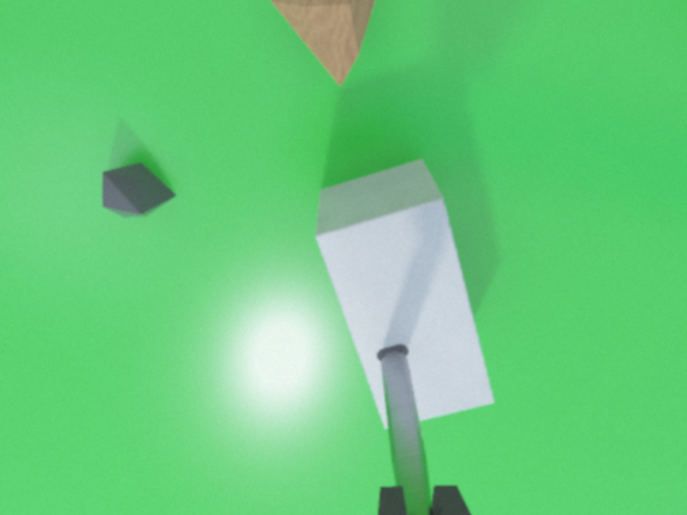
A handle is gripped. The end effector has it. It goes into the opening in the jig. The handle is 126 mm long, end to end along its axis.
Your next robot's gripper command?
It's lined up and straight, so guide it straight in.
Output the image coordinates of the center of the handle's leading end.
[393, 354]
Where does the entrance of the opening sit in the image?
[392, 353]
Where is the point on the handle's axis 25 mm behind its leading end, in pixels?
[401, 409]
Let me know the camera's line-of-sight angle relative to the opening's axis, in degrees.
35°
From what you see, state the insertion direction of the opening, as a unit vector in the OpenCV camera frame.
[0.00, -0.41, 0.91]
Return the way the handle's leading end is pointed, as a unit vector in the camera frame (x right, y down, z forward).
[0.00, -0.41, 0.91]
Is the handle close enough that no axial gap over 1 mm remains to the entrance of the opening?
yes
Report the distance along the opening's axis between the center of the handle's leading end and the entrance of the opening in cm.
0.04 cm
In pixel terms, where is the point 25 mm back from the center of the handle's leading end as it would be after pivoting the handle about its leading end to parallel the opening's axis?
[401, 409]
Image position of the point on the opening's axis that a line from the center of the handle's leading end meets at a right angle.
[392, 354]
